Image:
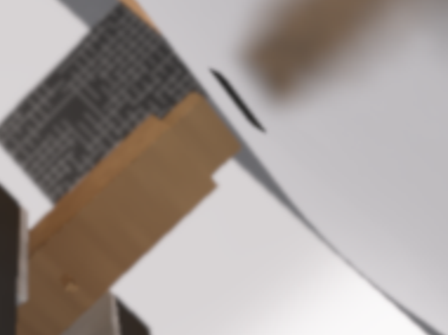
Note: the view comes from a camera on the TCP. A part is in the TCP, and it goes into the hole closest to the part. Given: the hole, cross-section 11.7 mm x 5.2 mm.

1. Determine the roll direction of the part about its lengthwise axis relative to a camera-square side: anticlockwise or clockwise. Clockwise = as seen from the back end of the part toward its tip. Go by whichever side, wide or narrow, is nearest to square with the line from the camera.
Clockwise

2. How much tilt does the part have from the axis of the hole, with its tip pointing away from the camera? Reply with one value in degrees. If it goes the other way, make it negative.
0
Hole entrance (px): [237, 100]
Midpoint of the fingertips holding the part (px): [18, 285]
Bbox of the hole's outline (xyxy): [205, 66, 269, 135]
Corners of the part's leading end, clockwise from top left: [192, 91], [204, 97], [242, 147], [230, 140]
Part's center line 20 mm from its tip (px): [109, 221]
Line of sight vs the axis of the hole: 79°
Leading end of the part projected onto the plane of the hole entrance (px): [237, 100]
